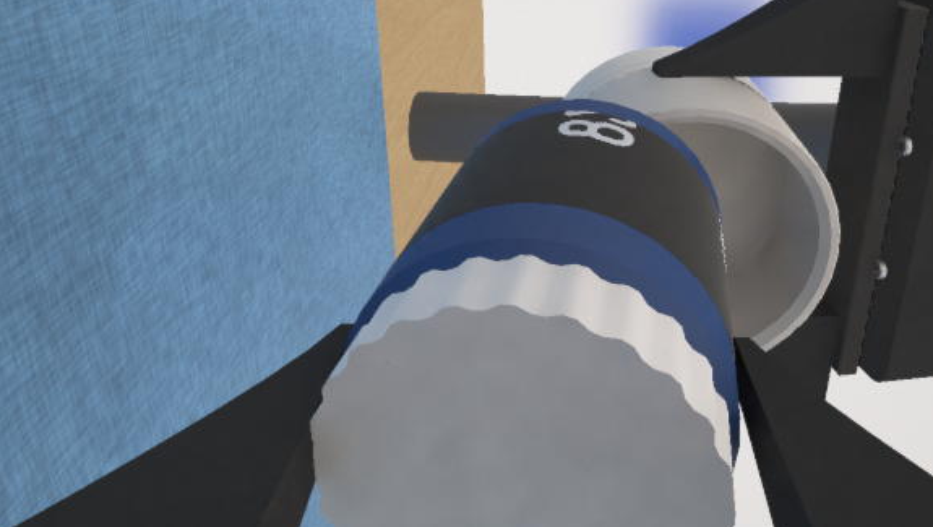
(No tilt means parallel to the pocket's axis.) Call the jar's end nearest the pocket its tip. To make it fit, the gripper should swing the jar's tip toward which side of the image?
Left
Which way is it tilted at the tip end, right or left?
right
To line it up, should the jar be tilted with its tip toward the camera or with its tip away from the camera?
Tilt it 2° with its tip toward the camera.
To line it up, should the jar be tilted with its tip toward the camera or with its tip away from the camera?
Tilt it 2° with its tip toward the camera.
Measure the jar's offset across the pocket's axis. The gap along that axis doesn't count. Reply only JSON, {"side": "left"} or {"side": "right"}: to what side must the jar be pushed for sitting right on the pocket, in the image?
{"side": "right"}
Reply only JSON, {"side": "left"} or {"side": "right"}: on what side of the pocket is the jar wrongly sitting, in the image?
{"side": "left"}
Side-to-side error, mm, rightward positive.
-21.0 mm
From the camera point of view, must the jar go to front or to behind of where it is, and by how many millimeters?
To behind, 12.7 mm
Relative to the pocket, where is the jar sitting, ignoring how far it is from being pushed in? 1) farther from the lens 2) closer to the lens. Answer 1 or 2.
2
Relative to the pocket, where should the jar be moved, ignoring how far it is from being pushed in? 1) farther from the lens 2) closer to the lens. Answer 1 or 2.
1
